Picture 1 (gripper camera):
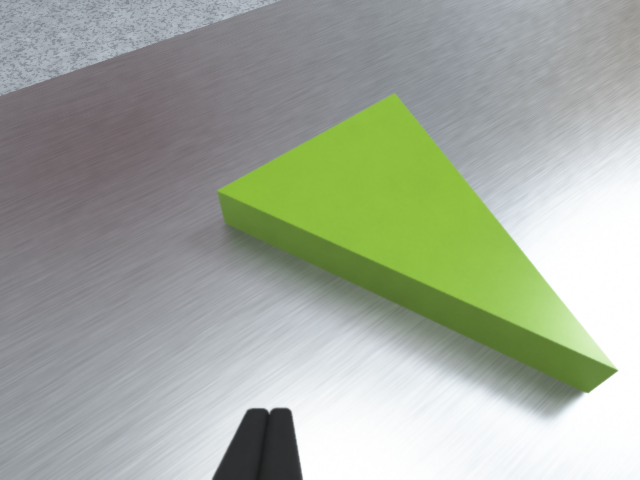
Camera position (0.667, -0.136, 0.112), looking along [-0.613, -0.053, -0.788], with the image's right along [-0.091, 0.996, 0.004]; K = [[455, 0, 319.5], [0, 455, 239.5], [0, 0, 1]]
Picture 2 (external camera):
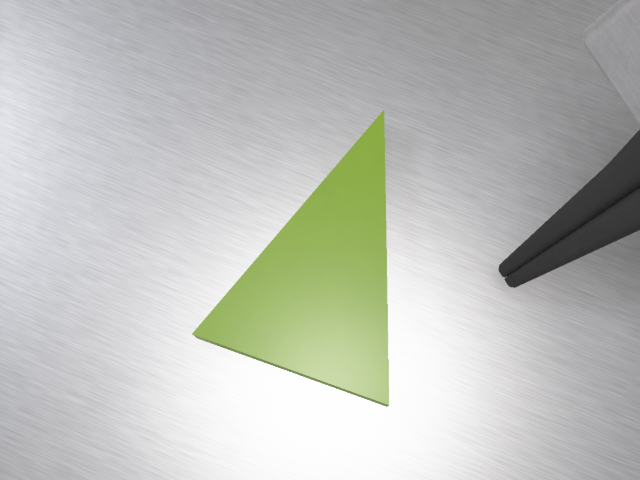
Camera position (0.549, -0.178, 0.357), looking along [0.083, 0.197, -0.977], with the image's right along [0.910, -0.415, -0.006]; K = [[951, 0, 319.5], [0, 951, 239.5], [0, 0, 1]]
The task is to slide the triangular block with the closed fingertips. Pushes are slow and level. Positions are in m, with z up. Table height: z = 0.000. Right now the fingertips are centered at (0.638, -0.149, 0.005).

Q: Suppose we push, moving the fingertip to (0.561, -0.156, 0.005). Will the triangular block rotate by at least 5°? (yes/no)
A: yes
